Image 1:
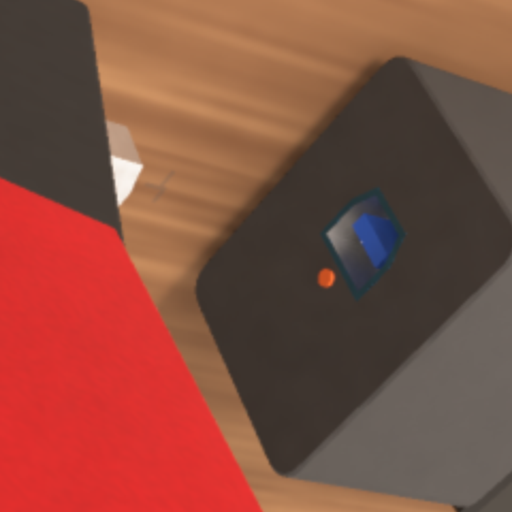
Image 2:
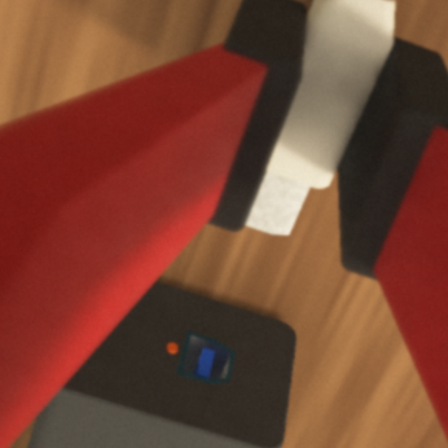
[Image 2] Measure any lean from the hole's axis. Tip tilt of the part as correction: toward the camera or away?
As correction, the tip should be tilted 2° away from the camera.
